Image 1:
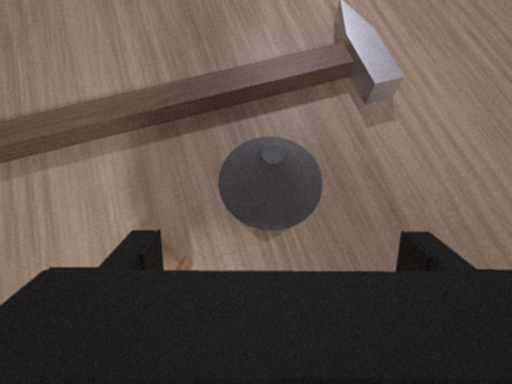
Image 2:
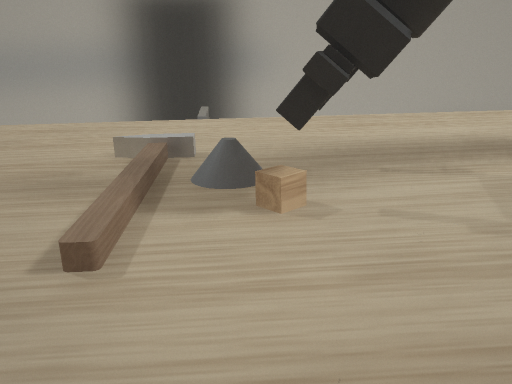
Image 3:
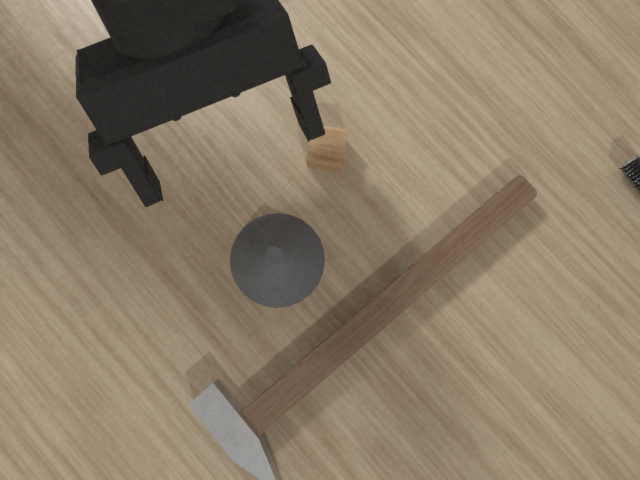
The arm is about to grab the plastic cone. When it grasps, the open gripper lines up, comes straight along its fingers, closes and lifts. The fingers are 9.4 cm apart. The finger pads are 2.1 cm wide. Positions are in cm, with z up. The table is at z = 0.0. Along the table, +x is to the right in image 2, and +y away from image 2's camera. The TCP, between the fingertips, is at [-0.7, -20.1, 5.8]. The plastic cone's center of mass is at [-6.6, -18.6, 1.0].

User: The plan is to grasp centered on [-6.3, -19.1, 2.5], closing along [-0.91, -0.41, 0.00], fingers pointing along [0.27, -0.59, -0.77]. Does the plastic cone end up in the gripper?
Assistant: No
